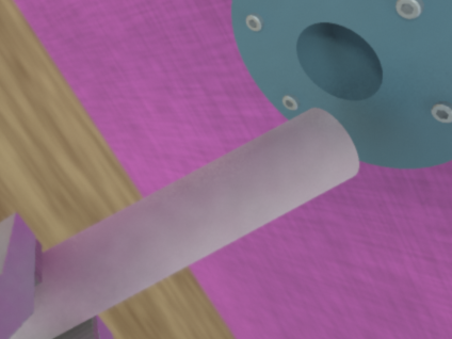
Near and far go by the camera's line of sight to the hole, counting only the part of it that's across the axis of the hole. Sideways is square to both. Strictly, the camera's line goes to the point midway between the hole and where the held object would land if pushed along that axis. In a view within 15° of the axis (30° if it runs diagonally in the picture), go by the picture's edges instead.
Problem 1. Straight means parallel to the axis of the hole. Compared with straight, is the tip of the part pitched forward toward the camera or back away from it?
The tip is pitched forward toward the camera.

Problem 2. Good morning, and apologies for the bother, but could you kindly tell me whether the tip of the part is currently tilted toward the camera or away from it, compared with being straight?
Toward

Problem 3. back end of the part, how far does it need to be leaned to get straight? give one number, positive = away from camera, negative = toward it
-9°

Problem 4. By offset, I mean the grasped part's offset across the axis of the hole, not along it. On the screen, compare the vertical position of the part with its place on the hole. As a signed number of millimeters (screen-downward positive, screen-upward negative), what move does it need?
-12 mm

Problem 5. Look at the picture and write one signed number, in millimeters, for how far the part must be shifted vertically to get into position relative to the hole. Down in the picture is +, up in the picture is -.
-12 mm

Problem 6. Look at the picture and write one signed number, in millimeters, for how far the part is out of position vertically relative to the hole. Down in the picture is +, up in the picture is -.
+12 mm

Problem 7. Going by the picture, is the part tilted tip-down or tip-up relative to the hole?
tip-down

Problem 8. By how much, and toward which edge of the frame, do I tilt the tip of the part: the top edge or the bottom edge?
15° toward the top edge

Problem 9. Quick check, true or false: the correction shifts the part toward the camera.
True

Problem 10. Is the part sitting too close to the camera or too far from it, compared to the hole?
Too far

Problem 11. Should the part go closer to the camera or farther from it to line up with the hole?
Closer
